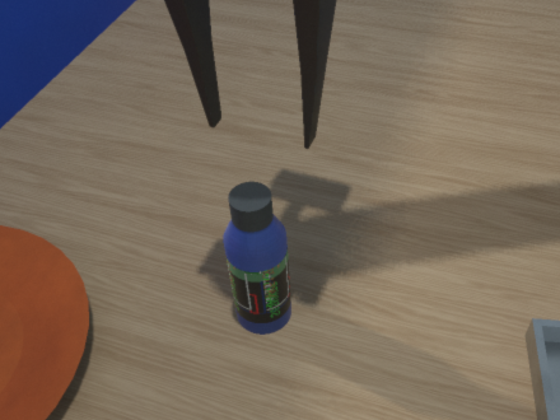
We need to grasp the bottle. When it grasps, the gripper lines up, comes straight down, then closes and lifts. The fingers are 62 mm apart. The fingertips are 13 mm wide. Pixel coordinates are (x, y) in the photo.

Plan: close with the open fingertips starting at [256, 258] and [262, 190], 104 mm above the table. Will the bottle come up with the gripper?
Yes.
